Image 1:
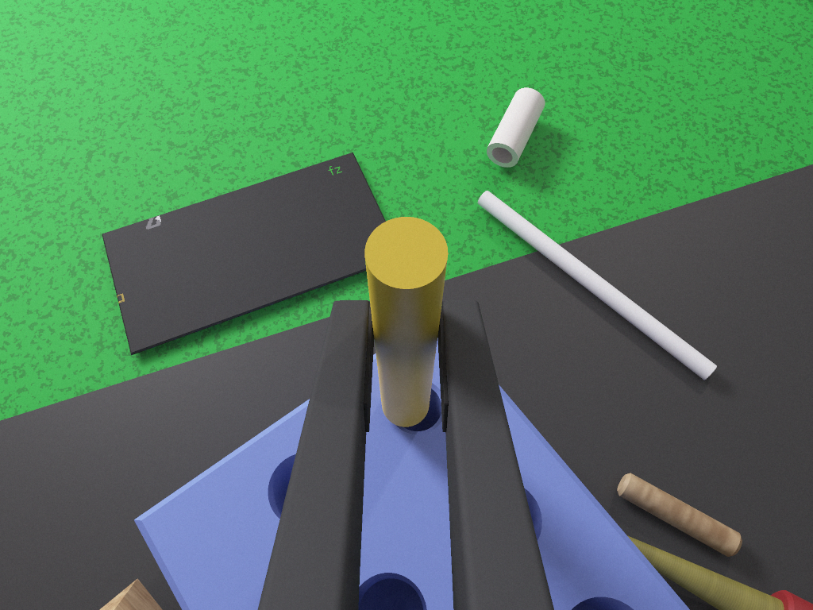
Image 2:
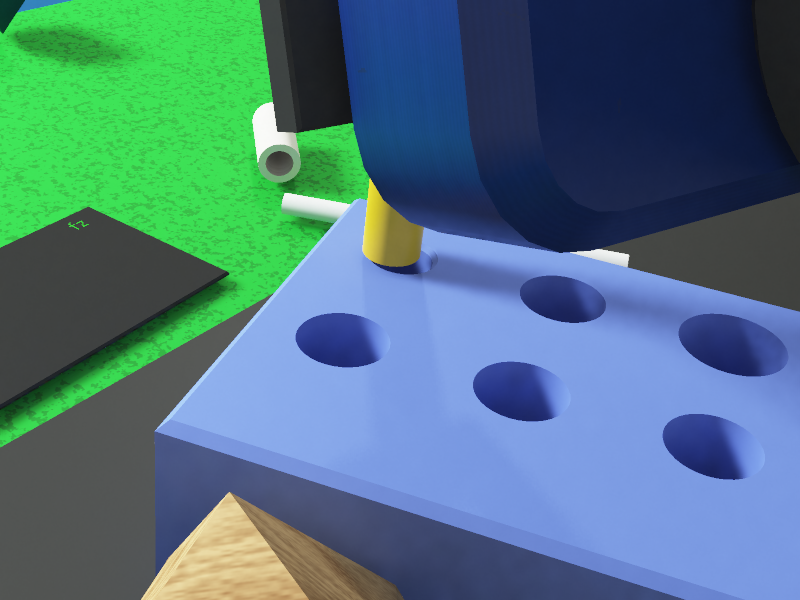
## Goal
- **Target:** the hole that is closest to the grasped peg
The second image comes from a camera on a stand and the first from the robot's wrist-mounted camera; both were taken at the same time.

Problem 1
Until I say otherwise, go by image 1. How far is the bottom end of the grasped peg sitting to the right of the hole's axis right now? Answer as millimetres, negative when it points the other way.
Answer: -3

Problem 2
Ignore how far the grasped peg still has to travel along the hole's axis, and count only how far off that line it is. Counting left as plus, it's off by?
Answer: 3 mm

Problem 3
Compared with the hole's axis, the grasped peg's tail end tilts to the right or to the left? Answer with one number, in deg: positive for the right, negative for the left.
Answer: 0
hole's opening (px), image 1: (417, 406)
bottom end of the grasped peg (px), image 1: (405, 403)
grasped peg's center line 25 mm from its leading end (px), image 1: (405, 371)
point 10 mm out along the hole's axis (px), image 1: (417, 394)
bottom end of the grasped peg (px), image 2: (391, 251)
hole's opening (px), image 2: (403, 255)
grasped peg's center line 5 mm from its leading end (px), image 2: (393, 231)
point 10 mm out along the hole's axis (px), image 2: (408, 215)
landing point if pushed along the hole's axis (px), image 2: (390, 258)
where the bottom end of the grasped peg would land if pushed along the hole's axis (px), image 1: (405, 405)
